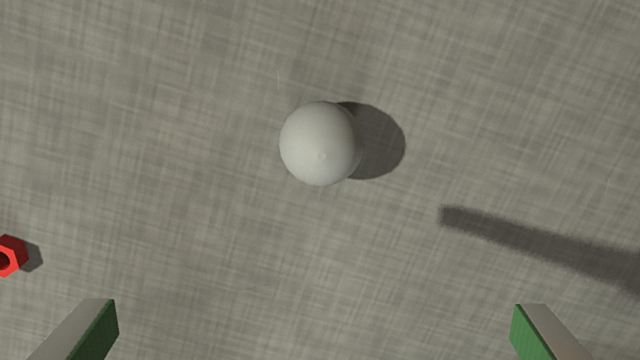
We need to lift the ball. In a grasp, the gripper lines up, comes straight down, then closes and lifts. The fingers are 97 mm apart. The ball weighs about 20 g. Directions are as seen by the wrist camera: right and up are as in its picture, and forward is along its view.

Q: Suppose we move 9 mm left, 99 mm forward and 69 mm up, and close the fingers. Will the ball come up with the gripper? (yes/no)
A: no

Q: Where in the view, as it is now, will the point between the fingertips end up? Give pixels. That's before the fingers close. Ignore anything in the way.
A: (297, 103)

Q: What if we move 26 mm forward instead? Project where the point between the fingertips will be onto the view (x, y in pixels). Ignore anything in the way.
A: (315, 293)

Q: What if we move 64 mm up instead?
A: (314, 58)
